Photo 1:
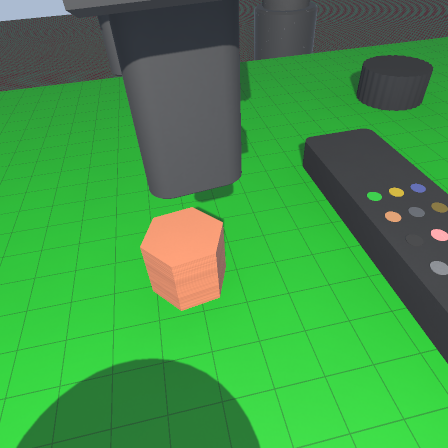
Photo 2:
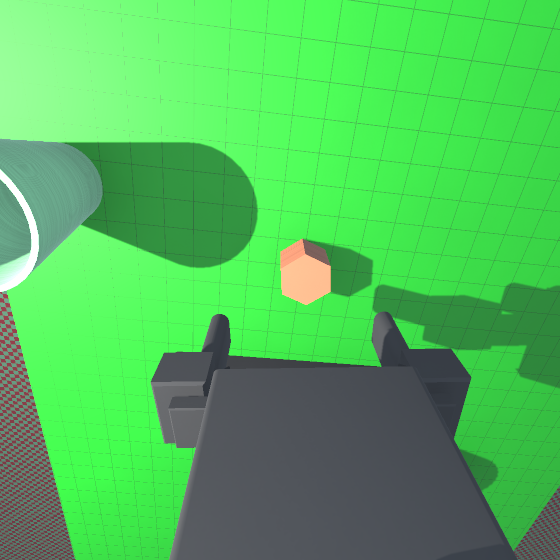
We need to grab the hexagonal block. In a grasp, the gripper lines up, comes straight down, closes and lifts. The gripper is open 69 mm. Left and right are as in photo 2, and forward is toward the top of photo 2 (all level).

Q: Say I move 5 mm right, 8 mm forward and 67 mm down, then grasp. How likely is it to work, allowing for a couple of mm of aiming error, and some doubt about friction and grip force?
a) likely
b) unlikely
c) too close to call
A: a

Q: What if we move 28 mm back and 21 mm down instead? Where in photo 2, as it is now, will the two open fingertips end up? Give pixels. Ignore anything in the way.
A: (237, 351) and (358, 349)

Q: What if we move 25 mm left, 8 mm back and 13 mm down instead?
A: (187, 329) and (318, 327)

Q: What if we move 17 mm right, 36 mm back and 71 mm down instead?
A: (269, 315) and (367, 314)

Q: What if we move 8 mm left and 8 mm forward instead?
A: (211, 316) and (357, 314)
